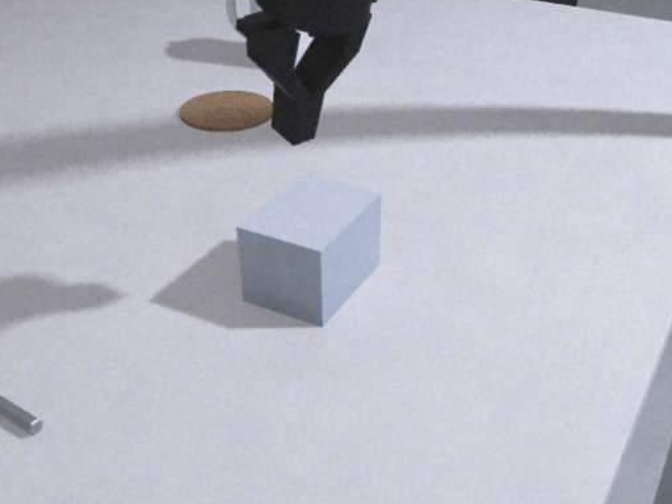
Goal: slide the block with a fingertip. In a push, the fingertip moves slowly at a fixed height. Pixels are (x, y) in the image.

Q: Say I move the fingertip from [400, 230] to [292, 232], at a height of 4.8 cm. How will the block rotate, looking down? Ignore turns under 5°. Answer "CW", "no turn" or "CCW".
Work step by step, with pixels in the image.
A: In the image, it goes mostly left.
The center of mass is at [312, 246]. Projected to the push's height, it's at [311, 219].
The push's line passes below the center of mass.
Pushing left, below the center of mass, turns it clockwise.
Answer: CW
